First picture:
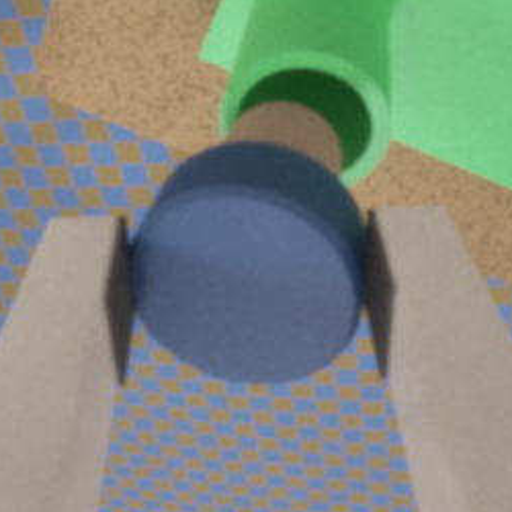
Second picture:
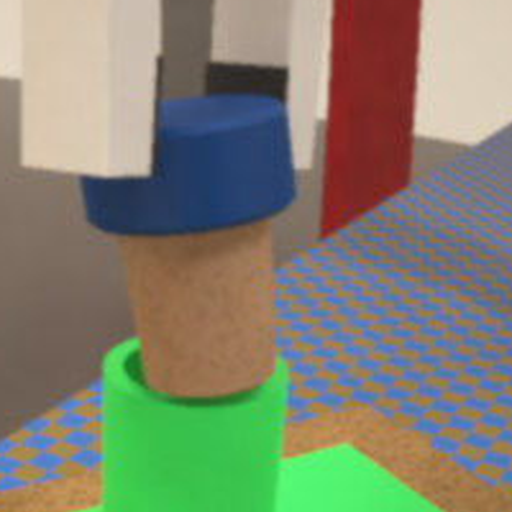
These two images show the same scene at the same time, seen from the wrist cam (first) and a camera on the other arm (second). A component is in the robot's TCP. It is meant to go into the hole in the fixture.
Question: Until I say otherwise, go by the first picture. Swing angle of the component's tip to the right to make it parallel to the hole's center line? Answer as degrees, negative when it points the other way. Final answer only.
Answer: -3
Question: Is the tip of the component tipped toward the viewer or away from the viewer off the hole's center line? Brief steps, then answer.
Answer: If it were straight, the component would be seen about 36° from end-on
It's seen about 28° from end-on
Its tail end leans 36 - 28 = 8° toward the viewer, so its tip points away from the viewer
So: away
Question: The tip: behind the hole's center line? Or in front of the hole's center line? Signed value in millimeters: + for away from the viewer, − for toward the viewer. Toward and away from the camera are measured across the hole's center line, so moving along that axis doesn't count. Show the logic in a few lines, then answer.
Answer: The first picture: tip at (282, 156), hole at (303, 126)
The second picture: tip at (210, 372), hole at (195, 366)
Let g be the gap along the axis, d the offset away from the first picture's camera, and s the offset to the right in the first picture
s ≈ -2.4 mm
In the first picture it looks 5.0 mm out along the axis: 0.56 g + 0.83 d + 0.01 s = 5.0
In the second picture it looks -0.7 mm out along the axis: 0.91 g - 0.27 d + 0.3 s = -0.7
Solving: g = 1.5 mm, d = 5.0 mm
So: +5.0
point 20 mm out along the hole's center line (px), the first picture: (290, 210)
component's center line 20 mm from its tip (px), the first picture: (262, 223)
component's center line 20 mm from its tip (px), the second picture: (194, 231)
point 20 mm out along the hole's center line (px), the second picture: (200, 232)
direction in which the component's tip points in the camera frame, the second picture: [0.16, 0.91, 0.37]
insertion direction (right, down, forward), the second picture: [0.03, 0.89, 0.45]
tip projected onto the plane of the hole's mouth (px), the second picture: (210, 382)
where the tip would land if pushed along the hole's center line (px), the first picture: (283, 150)
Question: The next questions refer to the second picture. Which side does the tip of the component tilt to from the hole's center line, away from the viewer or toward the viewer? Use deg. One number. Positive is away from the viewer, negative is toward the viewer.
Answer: -4
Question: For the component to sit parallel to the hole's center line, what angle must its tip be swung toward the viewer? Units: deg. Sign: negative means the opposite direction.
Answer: -4
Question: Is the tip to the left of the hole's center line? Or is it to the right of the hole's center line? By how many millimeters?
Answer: 2.1 mm right
